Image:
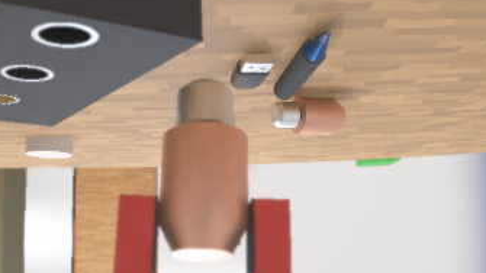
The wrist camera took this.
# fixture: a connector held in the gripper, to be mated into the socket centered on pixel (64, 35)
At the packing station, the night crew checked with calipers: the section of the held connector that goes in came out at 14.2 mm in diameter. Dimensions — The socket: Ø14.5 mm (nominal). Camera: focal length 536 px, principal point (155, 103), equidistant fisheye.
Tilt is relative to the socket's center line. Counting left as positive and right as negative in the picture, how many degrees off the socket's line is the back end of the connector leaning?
3°
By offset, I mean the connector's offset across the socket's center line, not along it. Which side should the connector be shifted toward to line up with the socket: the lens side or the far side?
the far side
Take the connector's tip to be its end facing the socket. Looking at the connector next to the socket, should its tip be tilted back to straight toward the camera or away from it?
Its tip should be tilted back toward the camera.
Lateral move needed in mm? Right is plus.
-36 mm
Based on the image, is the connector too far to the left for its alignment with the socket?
No
